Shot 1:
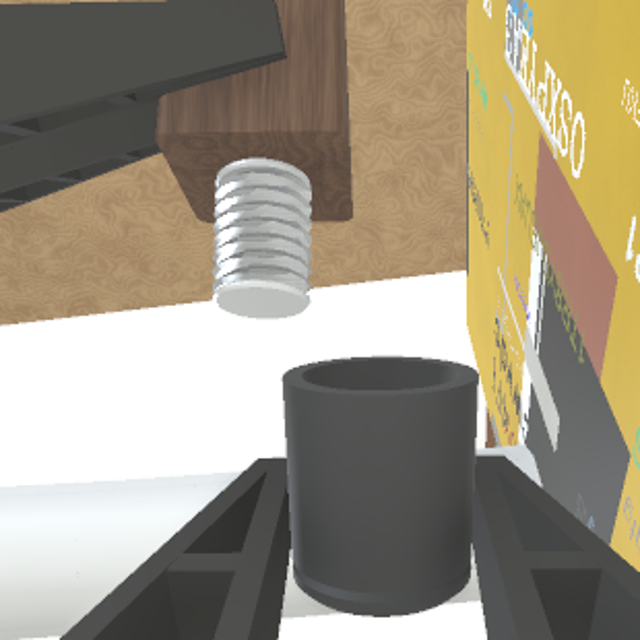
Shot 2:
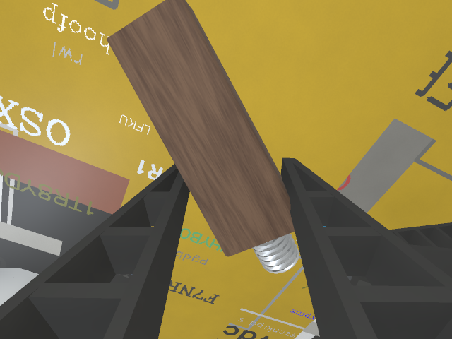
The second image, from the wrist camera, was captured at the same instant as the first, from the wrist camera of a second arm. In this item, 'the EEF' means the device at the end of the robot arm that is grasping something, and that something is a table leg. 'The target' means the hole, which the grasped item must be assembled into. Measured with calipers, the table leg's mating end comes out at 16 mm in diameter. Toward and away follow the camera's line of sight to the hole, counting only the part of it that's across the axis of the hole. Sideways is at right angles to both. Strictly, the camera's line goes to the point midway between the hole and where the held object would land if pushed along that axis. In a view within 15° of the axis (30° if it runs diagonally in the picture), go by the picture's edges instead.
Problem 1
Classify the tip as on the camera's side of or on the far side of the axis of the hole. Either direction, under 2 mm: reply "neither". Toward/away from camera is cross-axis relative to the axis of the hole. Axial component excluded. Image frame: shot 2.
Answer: camera's side
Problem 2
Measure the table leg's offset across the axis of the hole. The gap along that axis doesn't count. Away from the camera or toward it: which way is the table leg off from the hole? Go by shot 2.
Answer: toward
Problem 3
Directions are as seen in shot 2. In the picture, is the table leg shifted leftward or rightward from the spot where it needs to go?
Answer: It's shifted leftward.
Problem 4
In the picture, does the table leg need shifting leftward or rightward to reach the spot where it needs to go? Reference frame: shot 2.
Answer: It needs shifting rightward.
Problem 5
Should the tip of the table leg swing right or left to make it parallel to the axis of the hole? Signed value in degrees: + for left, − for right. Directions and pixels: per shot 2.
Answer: 24
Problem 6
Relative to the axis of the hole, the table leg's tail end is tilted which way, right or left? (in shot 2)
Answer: left
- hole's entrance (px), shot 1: (379, 373)
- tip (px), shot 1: (261, 304)
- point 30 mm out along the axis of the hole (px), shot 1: (377, 61)
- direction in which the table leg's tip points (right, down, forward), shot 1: [-0.01, 1.00, -0.09]
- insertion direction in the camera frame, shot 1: [0.02, 0.94, 0.35]
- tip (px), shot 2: (281, 258)
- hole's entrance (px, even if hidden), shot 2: (360, 236)
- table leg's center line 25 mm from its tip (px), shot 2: (254, 209)
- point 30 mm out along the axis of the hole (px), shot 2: (373, 177)
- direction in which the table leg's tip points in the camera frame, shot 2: [0.46, 0.83, 0.31]
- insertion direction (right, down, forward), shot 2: [0.03, 0.92, 0.38]
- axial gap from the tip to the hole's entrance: 3.5 mm
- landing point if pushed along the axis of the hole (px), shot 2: (280, 265)
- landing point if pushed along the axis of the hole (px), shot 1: (263, 326)
